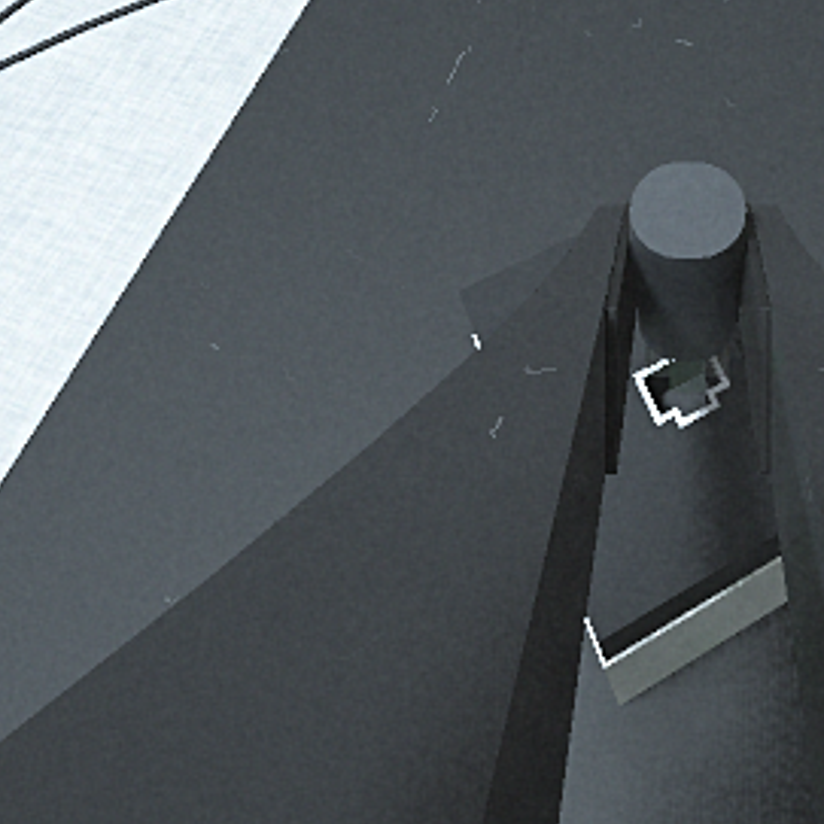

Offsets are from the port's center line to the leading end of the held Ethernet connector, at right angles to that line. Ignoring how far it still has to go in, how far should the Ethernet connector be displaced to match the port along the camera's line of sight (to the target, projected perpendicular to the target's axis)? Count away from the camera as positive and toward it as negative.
+8.0 mm
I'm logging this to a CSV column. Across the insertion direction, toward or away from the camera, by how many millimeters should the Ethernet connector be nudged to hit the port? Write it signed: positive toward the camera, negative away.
-8.0
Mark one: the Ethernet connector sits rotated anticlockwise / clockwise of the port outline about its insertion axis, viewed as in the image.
clockwise
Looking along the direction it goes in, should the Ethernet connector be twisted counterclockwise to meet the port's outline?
Yes.
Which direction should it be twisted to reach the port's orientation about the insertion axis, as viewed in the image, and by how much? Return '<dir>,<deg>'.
counterclockwise,28
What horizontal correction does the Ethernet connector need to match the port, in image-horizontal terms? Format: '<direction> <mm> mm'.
left 1.0 mm
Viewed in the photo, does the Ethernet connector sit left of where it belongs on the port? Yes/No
No
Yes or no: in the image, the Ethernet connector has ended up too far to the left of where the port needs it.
No
